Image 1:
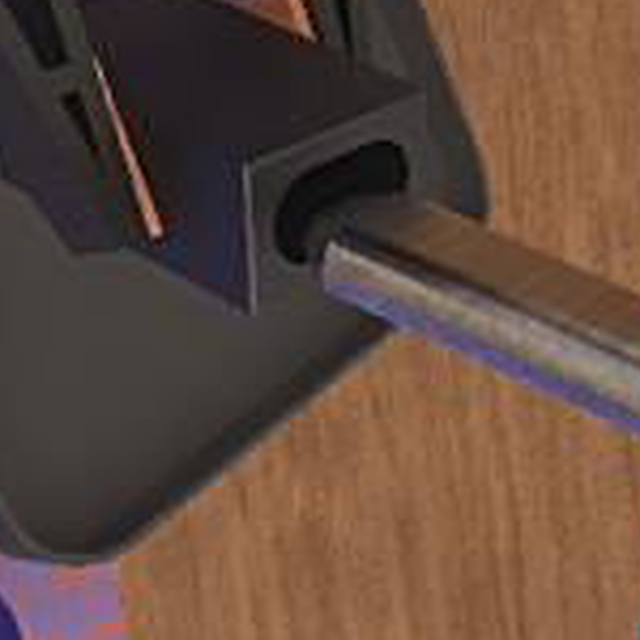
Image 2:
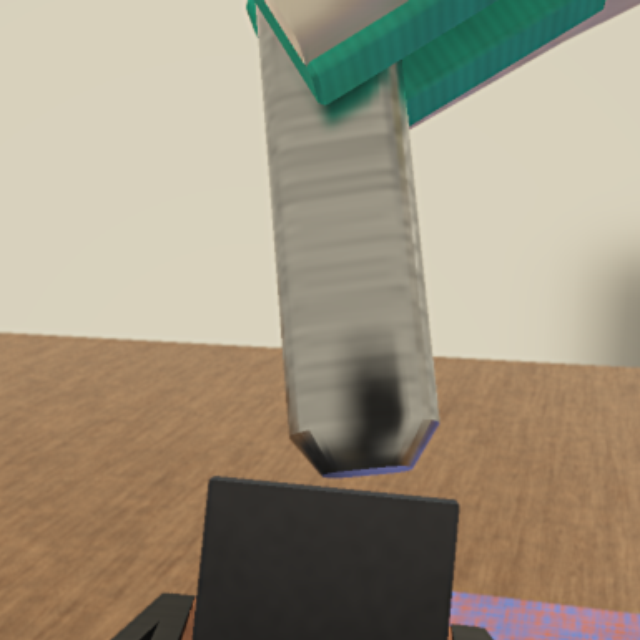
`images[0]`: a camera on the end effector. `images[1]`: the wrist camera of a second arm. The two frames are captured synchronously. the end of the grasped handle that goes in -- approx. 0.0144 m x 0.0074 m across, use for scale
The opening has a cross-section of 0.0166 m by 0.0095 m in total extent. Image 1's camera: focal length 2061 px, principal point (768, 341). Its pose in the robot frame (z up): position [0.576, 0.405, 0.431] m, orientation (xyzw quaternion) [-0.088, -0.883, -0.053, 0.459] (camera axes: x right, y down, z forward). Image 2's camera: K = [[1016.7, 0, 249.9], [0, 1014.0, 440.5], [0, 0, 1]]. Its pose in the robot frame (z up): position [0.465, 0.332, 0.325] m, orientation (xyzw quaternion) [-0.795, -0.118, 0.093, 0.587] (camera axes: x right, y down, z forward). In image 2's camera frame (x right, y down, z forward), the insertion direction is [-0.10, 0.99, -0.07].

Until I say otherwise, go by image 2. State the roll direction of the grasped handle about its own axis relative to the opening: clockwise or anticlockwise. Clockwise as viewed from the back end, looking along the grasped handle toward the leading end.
clockwise
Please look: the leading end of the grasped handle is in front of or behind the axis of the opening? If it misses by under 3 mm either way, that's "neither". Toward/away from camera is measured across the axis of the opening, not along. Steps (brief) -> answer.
Image 2: leading end at (367, 472), opening at (333, 489)
Image 1: leading end at (333, 225), opening at (343, 201)
Let g be the gap along the axis, d the offset away from image 2's camera, and s the offset to the right in image 2
s ≈ 3.0 mm
In image 2 it looks 1.9 mm out along the axis: 1.0 g - 0.03 d = 1.9
In image 1 it looks 2.3 mm across the axis (down is positive): 0.79 d + 0.61 s = 2.3
Solving: g = 1.9 mm, d = 0.6 mm
=> neither
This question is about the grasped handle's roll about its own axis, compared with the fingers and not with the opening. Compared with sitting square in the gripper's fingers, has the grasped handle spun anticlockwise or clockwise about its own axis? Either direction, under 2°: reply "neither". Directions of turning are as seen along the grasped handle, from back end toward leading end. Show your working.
Across its leading end, its midline runs from (322, 476) to (413, 467)
Square in the fingers, that would run from (322, 476) to (413, 467)
So it's rolled about 0°
=> neither
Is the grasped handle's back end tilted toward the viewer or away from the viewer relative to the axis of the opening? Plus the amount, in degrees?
away, 6°
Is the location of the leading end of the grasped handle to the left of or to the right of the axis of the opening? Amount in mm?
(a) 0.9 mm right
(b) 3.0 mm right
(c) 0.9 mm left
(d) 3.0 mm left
b
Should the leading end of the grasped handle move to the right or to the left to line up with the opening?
left
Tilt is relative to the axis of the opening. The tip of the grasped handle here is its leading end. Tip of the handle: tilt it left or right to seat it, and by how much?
Left by 10°
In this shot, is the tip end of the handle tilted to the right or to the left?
It's tilted to the right.
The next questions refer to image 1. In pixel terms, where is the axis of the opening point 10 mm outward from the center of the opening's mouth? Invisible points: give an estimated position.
(422, 239)
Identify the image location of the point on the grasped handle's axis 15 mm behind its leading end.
(474, 288)
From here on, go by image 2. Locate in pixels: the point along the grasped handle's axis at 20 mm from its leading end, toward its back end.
(349, 272)
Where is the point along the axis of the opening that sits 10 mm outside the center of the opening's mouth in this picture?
(343, 385)
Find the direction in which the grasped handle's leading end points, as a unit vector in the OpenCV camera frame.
[0.07, 0.98, -0.18]
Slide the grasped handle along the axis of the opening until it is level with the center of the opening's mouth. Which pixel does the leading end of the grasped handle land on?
(365, 492)
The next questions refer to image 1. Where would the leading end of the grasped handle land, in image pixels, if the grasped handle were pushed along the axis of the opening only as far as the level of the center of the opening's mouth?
(318, 218)
